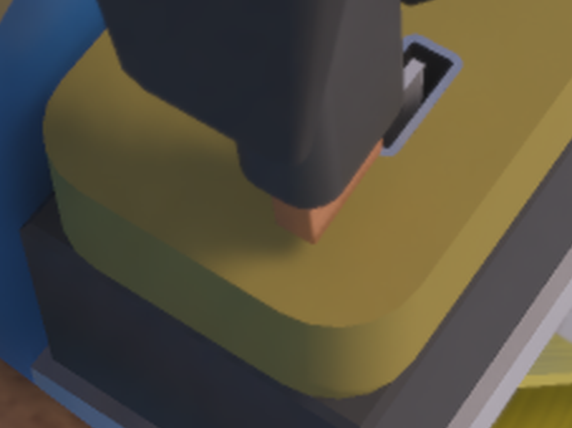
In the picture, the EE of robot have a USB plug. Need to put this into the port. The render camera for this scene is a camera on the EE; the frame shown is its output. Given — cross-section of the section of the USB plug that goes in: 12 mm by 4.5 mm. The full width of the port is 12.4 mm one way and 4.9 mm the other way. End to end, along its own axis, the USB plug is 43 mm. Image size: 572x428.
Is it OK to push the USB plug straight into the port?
No. Swing the USB plug's rear end 3° to the right and 5° away from the viewer, pivoting on its tip. Shift the USB plug 7 mm to the right and 13 mm away from the viewer. Then push it straight in.
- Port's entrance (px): (400, 94)
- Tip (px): (329, 186)
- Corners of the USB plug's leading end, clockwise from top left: (343, 127), (383, 149), (314, 247), (274, 224)
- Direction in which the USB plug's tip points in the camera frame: [0.13, 0.46, 0.88]
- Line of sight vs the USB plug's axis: 26°
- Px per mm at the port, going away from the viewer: 8.4
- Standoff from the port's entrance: 4 mm
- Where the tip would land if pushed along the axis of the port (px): (329, 205)
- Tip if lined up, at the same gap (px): (402, 74)
